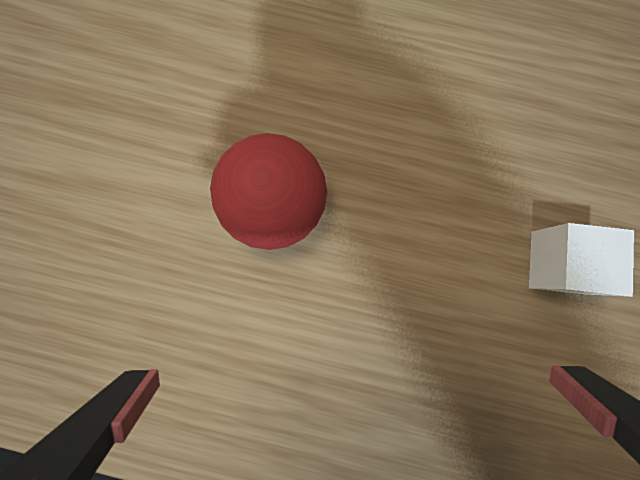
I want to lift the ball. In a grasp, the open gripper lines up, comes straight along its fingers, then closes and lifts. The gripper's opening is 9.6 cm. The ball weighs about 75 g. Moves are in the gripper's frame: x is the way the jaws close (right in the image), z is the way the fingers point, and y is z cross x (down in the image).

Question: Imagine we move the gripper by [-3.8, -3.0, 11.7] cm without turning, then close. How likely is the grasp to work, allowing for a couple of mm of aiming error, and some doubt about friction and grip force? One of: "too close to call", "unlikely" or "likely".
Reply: likely
